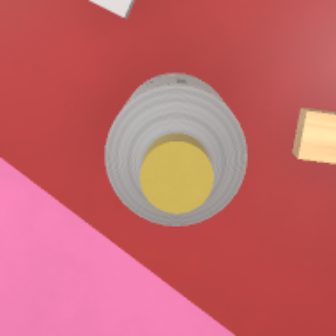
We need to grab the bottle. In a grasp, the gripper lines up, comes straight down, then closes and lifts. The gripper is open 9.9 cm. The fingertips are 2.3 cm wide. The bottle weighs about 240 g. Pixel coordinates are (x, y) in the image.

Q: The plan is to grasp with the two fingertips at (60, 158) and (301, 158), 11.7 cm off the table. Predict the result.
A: It's held firmly, and lifts cleanly.
